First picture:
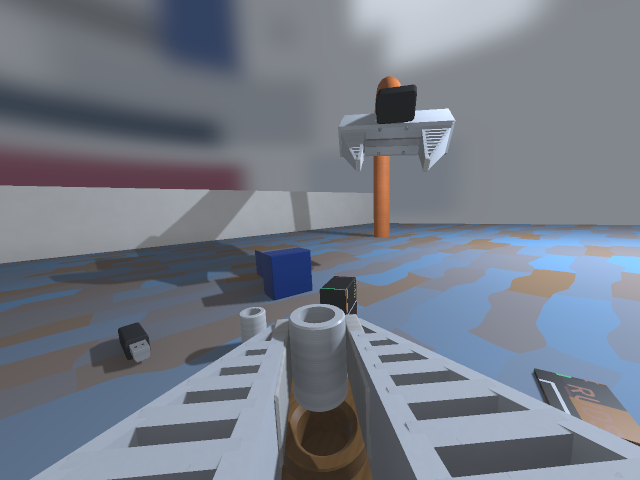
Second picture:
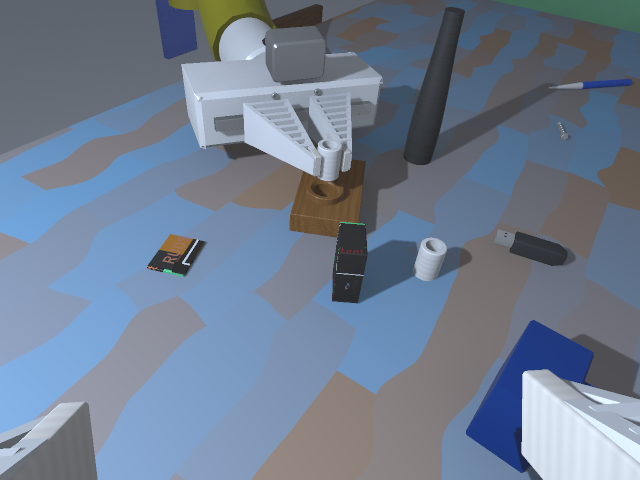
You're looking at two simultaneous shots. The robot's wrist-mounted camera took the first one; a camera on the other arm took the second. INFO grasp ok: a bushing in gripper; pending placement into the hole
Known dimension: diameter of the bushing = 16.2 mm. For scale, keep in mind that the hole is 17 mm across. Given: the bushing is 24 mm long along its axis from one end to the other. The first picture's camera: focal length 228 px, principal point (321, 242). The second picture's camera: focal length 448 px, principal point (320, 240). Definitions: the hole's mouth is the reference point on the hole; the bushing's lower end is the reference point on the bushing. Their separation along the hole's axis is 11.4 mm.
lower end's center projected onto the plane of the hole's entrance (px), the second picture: (325, 187)
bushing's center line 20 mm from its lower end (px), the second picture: (329, 149)
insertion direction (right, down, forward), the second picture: [-0.08, 0.74, 0.67]
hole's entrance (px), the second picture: (325, 187)
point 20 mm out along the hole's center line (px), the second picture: (327, 164)
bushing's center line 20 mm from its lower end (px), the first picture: (317, 325)
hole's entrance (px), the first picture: (323, 421)
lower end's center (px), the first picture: (320, 388)
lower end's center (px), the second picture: (327, 174)
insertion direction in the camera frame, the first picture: [0.05, 0.99, 0.13]
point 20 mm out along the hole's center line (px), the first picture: (320, 361)
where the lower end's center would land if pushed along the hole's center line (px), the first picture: (322, 422)

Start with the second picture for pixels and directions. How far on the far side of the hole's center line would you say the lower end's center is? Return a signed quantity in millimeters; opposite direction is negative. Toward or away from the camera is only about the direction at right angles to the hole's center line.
+0.3

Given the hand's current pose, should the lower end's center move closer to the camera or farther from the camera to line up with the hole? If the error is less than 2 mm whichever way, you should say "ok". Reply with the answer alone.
ok

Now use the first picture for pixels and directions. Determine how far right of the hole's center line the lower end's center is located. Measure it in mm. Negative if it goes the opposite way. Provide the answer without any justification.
-0.3
